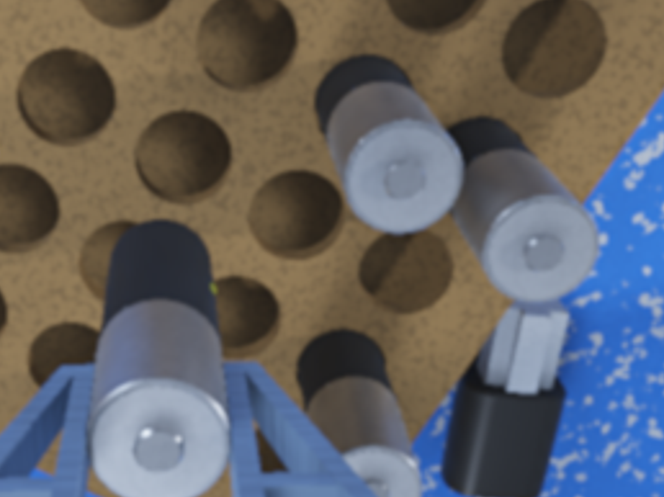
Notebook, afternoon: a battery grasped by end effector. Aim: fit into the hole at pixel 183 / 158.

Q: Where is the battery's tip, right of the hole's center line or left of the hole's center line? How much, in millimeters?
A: Left, 2.3 mm
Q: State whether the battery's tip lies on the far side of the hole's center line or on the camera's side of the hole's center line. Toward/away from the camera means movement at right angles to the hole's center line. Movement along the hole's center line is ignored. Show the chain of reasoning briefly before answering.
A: Leading end at (160, 266), hole at (183, 158)
Gap along the axis ≈ 23.1 mm
Pushed straight in, it lands at (165, 211)
Its miss has a component of 54.3 px away from the camera
Scale that way ≈ 6.12 px/mm
Offset = 54.3 / 6.12 = 8.9 mm
Answer: Far side
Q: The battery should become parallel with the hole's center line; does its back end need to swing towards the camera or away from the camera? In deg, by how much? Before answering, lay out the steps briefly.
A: If it were straight, the battery would be seen about 22° from end-on
It's seen about 21° from end-on
Its back end leans 22 - 21 = 1° towards the camera, so its leading end points away from the camera
Answer: Away, 1°
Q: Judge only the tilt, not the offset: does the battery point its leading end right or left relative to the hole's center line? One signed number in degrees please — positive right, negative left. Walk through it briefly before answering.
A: Leading end at (160, 266)
50 mm back along its center line: (158, 445)
If it were straight, that would be at (143, 458)
The difference has a component of 13.8 px right
At about 10.17 px/mm, that's 13.8 / 10.17 = 1.4 mm
Its back end leans asin(1.4 / 50) = 2° that way, so its leading end points left
Answer: -2
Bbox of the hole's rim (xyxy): [134, 110, 232, 204]
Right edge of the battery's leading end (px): (211, 269)
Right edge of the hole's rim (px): (232, 161)
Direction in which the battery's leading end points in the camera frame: [0.00, -0.38, 0.92]
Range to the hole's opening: 17.5 cm
